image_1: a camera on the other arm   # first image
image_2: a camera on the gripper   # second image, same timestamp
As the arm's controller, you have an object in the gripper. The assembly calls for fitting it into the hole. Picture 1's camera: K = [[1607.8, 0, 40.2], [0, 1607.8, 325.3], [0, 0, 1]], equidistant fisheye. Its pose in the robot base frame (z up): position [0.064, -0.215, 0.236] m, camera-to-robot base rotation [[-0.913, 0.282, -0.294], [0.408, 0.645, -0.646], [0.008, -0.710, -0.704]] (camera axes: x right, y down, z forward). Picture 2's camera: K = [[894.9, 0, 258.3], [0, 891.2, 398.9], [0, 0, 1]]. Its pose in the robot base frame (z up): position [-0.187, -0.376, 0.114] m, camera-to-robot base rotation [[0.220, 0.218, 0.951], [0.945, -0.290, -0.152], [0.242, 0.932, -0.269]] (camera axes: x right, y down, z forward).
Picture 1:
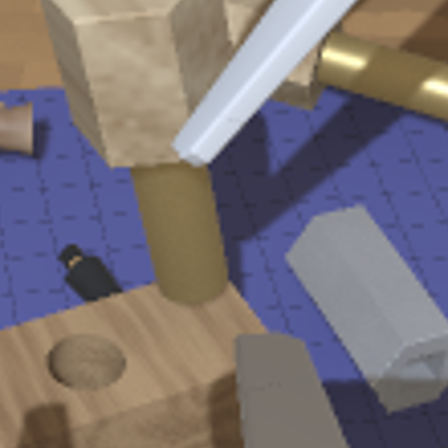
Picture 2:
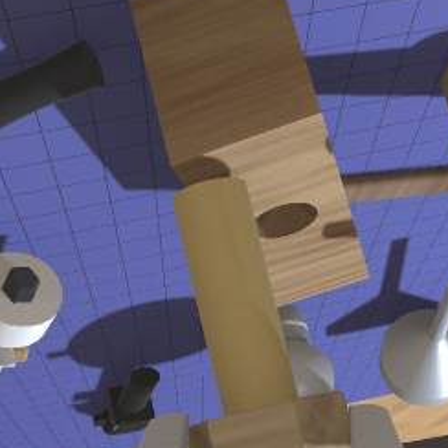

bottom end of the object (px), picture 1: [192, 277]
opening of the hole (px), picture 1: [86, 361]
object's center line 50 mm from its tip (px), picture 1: [146, 64]
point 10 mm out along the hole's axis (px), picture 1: [87, 320]
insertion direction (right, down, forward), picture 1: [-0.01, 0.71, 0.70]
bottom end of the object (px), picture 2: [209, 191]
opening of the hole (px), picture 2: [284, 221]
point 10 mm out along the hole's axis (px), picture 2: [296, 265]
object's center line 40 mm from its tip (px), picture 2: [263, 416]
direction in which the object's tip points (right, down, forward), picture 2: [-0.23, -0.97, 0.05]
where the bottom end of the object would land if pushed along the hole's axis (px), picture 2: [205, 178]
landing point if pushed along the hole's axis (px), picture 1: [191, 288]
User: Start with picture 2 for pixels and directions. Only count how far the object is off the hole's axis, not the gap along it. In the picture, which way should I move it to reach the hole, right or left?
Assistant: right
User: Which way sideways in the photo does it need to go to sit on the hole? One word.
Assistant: right
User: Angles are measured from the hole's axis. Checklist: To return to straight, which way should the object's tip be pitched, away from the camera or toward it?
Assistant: The tip should be pitched 13° away from the camera.
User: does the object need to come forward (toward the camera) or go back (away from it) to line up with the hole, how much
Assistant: back, 24.4 mm
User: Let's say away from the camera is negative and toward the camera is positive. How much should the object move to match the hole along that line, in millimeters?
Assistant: -24.4 mm
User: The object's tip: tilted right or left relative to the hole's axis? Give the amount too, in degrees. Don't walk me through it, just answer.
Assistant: right, 2°
